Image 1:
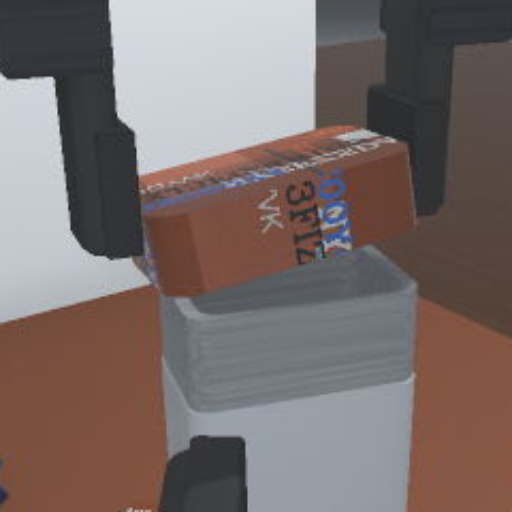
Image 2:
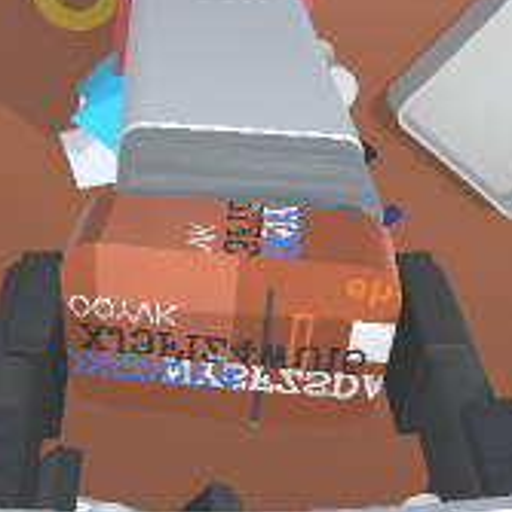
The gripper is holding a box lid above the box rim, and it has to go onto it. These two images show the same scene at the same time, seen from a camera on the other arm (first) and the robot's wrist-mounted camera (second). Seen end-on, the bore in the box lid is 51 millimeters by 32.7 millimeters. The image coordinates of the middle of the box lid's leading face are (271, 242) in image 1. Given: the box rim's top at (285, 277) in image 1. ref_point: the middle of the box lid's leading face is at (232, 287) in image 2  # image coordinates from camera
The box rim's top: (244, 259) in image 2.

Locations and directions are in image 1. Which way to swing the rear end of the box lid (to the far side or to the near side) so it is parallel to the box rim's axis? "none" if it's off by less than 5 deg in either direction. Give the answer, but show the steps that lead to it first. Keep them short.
If it were straight, the box lid would be seen about 70° from end-on
It's seen about 72° from end-on
Its rear end leans 72 - 70 = 2° to the far side, so its leading end points to the near side
Final answer: none
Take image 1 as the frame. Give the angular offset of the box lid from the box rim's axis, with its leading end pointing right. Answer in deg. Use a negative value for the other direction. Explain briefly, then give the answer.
Leading end at (271, 242)
10 mm back along its center line: (263, 196)
If it were straight, that would be at (271, 195)
The difference has a component of 8.0 px left
At about 4.88 px/mm, that's 8.0 / 4.88 = 1.6 mm
Its rear end leans asin(1.6 / 10) = 9° that way, so its leading end points right
Final answer: 9
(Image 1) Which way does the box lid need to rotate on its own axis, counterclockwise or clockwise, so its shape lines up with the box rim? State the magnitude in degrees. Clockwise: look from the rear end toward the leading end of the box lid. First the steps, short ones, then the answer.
Across its leading end, its midline runs from (146, 278) to (388, 207)
Matched to the box rim, that would run from (145, 276) to (391, 209)
So it's rolled about 3° counterclockwise
Final answer: 3 deg clockwise
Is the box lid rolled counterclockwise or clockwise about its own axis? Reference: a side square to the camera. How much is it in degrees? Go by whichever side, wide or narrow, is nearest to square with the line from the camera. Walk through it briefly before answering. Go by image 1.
Across its leading end, its midline runs from (146, 278) to (388, 207)
Square to the camera, that would run from (142, 266) to (400, 217)
So it's rolled about 18° counterclockwise
Final answer: 18 deg counterclockwise
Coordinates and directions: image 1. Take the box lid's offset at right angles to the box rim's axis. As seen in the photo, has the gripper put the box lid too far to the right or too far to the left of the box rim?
It has put it too far to the left.
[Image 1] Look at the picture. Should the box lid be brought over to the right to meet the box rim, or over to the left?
right
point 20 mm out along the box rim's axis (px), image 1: (284, 186)
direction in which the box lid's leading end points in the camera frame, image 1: [0.17, 0.88, 0.44]
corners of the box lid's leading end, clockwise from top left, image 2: (80, 188), (398, 215), (363, 372), (89, 345)
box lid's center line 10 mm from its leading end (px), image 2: (227, 321)
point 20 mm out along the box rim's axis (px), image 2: (253, 333)
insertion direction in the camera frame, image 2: [0.01, -0.59, 0.81]
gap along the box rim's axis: 8.3 mm
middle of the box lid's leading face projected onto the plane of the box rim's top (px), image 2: (229, 258)
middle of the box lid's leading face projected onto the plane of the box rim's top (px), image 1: (272, 278)
